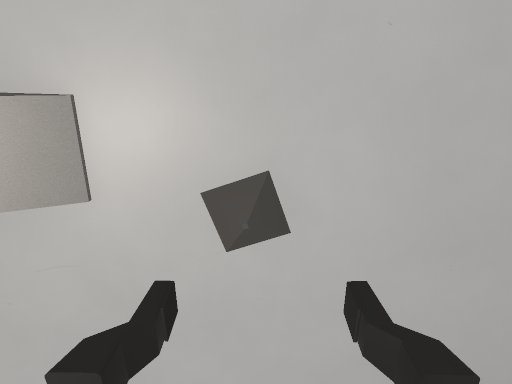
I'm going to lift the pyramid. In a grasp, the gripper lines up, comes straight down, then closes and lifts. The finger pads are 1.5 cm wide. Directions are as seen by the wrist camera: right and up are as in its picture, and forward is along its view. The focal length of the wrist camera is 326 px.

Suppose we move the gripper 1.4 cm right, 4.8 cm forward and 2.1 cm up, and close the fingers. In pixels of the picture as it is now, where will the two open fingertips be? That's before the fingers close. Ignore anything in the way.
(224, 227) and (345, 227)

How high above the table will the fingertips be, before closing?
1.2 cm

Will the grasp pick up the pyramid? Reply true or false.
false

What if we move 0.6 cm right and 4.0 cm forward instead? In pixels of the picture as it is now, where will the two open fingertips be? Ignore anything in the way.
(207, 271) and (335, 271)

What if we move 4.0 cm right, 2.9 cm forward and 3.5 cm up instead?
(276, 203) and (413, 203)

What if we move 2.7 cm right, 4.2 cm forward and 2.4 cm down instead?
(248, 315) and (375, 316)

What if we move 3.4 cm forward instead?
(193, 273) and (325, 274)
